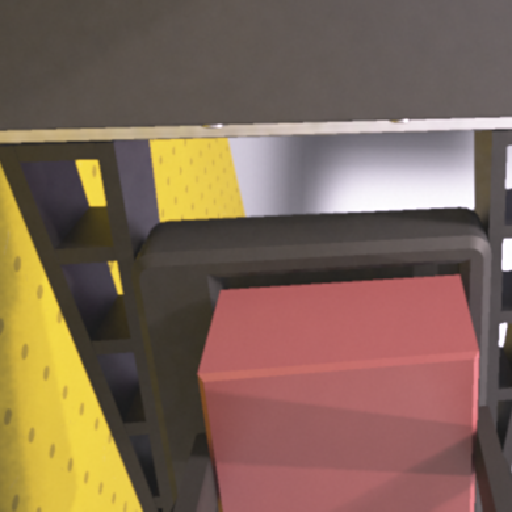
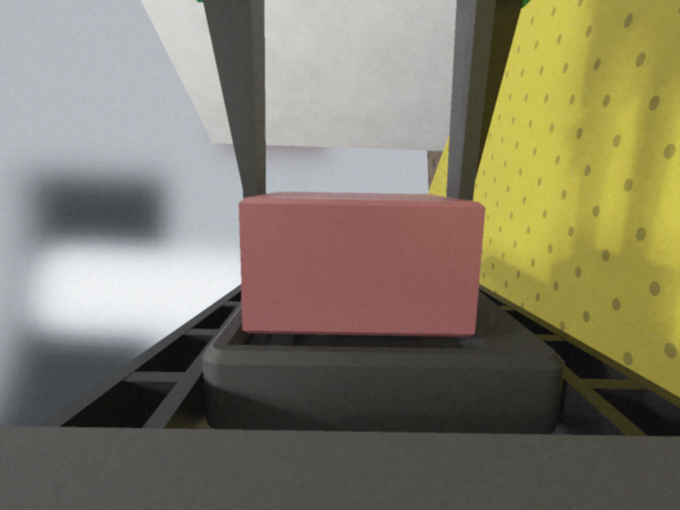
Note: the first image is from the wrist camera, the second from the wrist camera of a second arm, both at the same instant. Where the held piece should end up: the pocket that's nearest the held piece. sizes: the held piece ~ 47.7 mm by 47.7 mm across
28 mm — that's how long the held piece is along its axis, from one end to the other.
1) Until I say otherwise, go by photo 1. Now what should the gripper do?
It's lined up and straight, so guide it straight in.
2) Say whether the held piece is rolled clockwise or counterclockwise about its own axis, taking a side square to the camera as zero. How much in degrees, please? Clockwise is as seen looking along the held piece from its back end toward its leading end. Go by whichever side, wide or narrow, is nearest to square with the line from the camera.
2 degrees counterclockwise
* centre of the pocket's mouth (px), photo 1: (348, 370)
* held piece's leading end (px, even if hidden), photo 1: (348, 373)
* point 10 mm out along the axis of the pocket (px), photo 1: (348, 401)
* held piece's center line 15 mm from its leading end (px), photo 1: (348, 421)
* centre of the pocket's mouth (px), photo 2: (354, 305)
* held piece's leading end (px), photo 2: (354, 301)
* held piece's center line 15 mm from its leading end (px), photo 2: (355, 245)
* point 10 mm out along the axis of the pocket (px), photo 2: (355, 268)
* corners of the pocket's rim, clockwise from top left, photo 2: (277, 280), (425, 283), (477, 344), (239, 340)
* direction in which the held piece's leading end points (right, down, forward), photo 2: [-0.02, 0.98, 0.19]
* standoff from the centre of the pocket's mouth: 1.1 mm
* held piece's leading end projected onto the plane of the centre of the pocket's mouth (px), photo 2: (354, 305)
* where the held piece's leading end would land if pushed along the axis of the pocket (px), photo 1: (348, 370)
